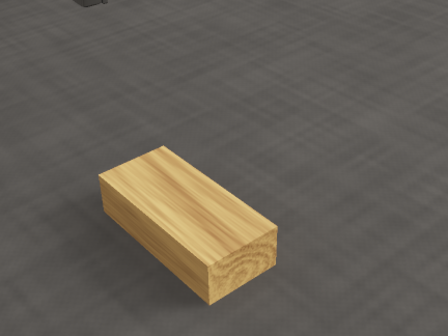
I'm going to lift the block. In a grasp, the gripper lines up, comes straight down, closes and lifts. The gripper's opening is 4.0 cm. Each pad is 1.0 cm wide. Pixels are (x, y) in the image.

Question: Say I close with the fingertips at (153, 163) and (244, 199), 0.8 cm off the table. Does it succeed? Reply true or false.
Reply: false
